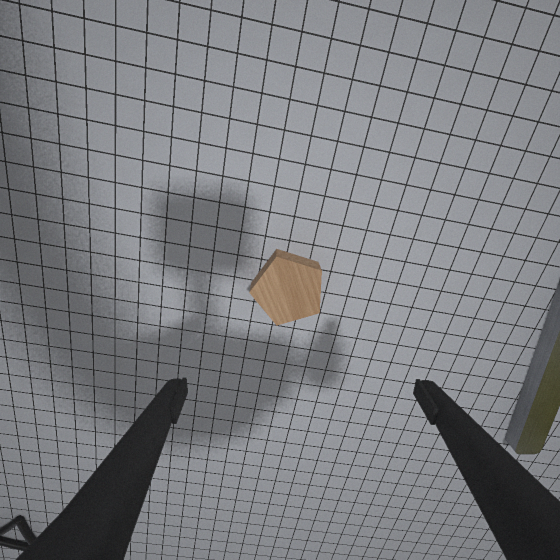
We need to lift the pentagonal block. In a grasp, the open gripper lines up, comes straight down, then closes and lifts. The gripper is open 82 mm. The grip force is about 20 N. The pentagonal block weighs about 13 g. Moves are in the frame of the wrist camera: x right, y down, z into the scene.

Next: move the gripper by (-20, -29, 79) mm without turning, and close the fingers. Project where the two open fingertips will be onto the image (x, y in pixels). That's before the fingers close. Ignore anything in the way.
(192, 293) and (326, 295)

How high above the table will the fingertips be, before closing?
13 mm

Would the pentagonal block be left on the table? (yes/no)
no

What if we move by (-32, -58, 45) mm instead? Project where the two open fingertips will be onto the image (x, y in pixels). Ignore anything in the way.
(148, 239) and (312, 241)

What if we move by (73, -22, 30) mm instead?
(366, 313) and (544, 315)
